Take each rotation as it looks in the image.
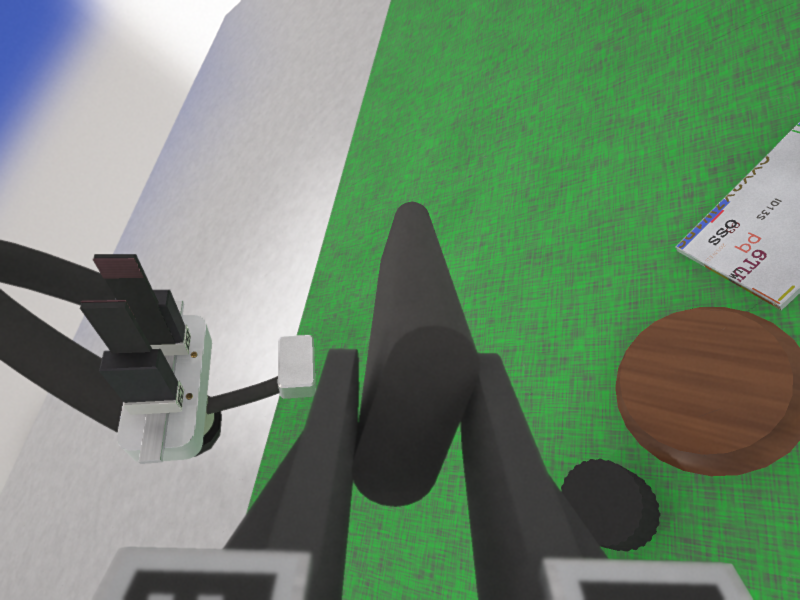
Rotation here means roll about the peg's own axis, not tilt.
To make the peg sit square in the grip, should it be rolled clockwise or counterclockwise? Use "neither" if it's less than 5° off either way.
counterclockwise
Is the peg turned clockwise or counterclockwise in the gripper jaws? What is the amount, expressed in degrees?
clockwise, 15.7°
